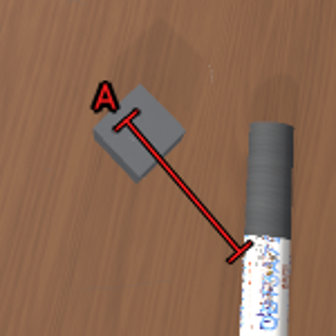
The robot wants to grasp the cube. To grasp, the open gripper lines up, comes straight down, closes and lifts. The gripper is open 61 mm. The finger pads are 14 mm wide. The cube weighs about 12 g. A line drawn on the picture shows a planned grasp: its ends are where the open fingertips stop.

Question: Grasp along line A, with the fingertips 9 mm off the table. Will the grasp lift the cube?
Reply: No
